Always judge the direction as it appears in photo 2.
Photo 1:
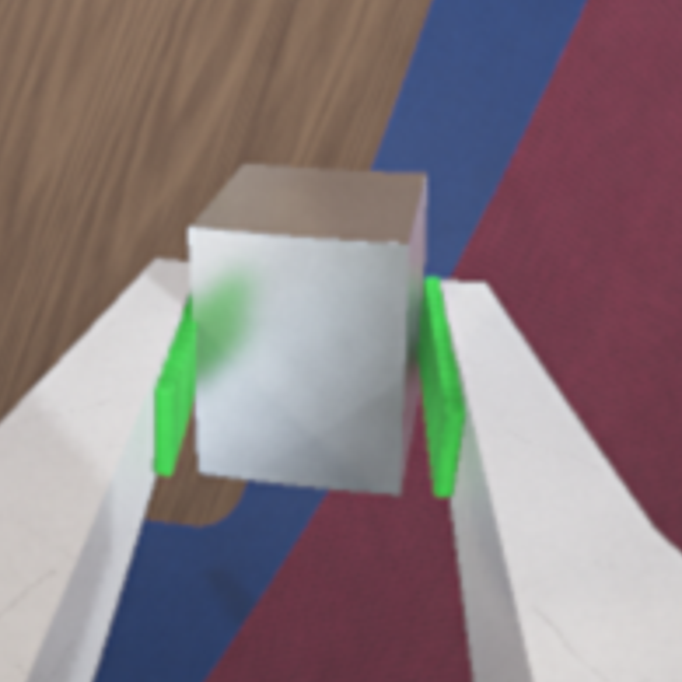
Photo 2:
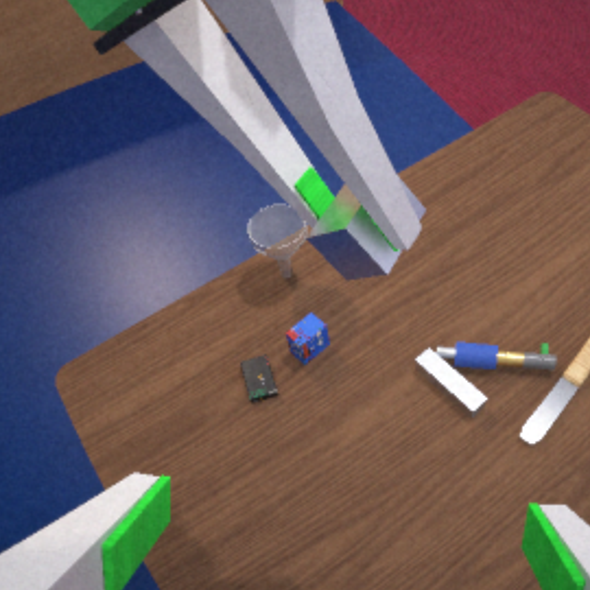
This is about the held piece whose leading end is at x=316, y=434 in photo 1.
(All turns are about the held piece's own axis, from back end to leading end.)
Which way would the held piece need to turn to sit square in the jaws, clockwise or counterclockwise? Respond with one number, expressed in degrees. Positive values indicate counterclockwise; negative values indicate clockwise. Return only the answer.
-9
